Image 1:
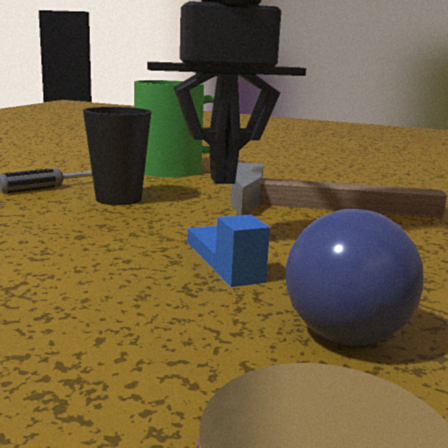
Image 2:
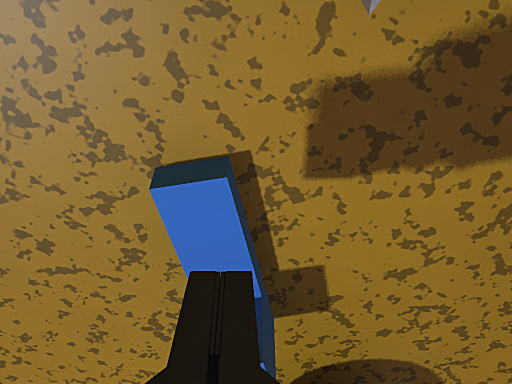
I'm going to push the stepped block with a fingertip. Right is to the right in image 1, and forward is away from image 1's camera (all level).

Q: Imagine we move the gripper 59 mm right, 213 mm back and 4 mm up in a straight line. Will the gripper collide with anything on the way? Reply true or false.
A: true
